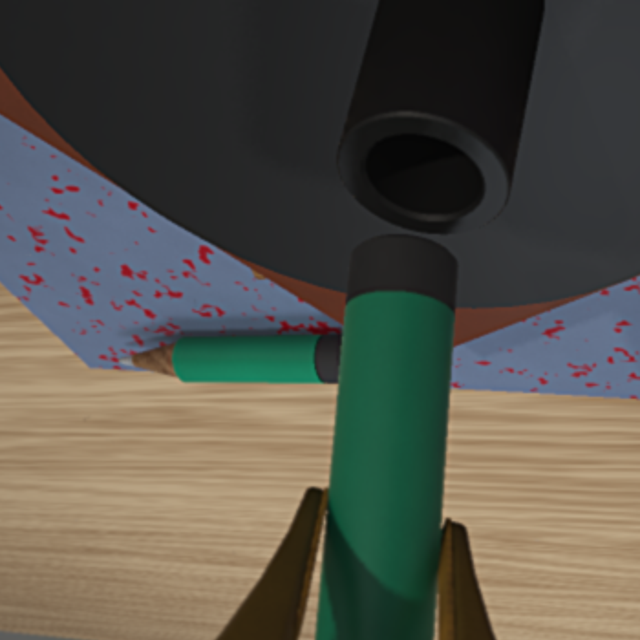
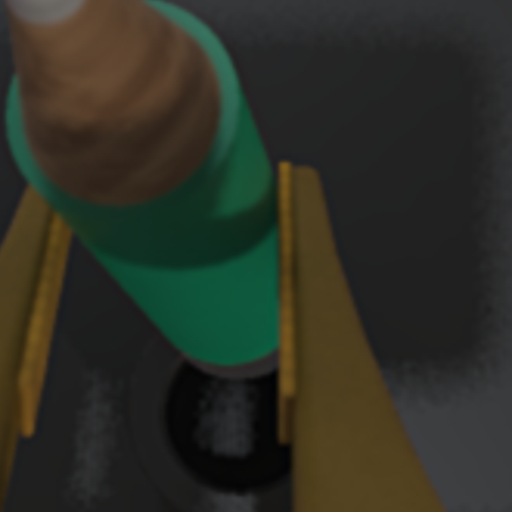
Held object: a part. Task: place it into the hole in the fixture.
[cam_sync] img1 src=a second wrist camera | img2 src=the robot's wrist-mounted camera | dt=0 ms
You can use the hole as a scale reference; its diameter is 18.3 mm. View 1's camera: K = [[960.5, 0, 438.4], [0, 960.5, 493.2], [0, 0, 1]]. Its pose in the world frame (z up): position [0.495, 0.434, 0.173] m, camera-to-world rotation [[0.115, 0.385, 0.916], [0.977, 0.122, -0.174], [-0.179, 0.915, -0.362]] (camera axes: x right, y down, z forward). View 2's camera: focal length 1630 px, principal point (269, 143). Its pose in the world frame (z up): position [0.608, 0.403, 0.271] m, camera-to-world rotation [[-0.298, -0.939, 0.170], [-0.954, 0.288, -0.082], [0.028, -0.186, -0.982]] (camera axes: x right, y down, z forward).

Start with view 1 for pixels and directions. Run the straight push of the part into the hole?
Not yet. Tilt the part's rear end 8° left and 7° to the near side, pivoting on its leading end. Shift the part 12.0 mm to the near side. Then push it straight in.
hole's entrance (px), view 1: (422, 180)
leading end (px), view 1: (404, 257)
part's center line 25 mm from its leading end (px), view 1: (393, 402)
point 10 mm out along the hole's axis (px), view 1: (410, 232)
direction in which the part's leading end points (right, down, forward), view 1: [0.06, -0.97, 0.23]
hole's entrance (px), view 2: (241, 410)
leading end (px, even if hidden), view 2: (240, 303)
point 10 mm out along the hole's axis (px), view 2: (242, 408)
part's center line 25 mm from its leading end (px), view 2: (209, 251)
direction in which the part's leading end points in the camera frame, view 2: [0.11, 0.30, 0.95]
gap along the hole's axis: 6.3 mm
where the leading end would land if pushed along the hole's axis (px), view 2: (240, 308)
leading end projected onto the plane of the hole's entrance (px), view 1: (411, 226)
